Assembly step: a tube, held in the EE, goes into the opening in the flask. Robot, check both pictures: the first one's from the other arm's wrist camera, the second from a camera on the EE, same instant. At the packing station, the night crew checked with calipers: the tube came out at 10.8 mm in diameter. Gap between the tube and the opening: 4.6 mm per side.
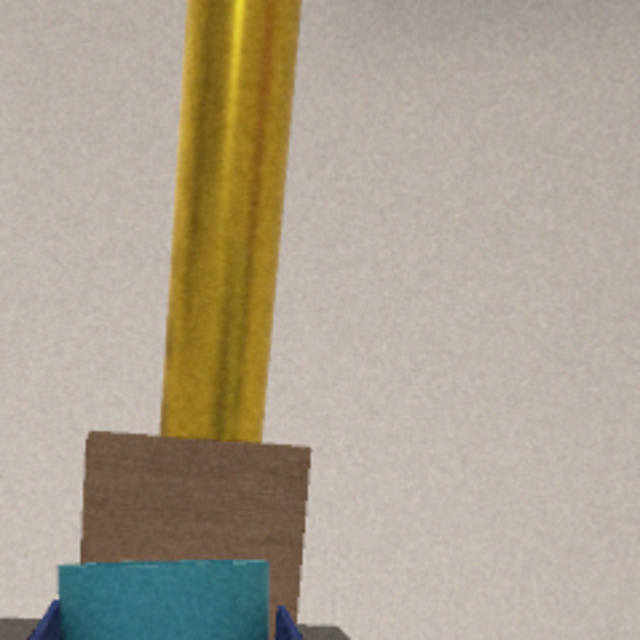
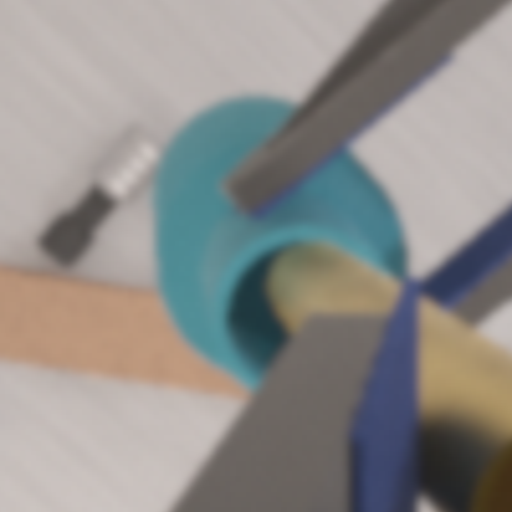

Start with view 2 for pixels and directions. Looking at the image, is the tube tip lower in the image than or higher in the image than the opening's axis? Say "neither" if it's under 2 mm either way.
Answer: Higher

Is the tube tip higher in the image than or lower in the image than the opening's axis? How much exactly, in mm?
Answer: Higher, 7 mm

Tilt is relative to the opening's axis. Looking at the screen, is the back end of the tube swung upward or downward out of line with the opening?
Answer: upward

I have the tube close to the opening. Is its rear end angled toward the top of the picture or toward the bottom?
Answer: Top

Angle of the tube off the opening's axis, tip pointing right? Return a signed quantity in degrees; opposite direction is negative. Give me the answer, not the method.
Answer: -1
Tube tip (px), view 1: (210, 439)
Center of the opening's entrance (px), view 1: (162, 562)
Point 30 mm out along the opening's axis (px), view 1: (158, 274)
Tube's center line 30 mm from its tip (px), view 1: (235, 114)
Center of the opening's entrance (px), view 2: (305, 318)
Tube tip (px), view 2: (315, 286)
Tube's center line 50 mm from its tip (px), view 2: (367, 332)
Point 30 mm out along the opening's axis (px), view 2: (329, 376)
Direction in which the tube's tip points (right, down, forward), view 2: [-0.20, -0.18, 0.96]
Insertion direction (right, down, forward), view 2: [-0.19, -0.29, 0.94]
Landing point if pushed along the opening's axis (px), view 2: (305, 266)
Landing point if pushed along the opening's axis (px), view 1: (211, 562)

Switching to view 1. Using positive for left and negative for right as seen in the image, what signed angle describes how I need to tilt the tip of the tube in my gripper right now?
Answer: -5°

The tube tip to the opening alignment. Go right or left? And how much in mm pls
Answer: Left, 5 mm

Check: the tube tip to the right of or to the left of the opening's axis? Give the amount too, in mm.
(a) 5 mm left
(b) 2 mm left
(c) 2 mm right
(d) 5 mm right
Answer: d
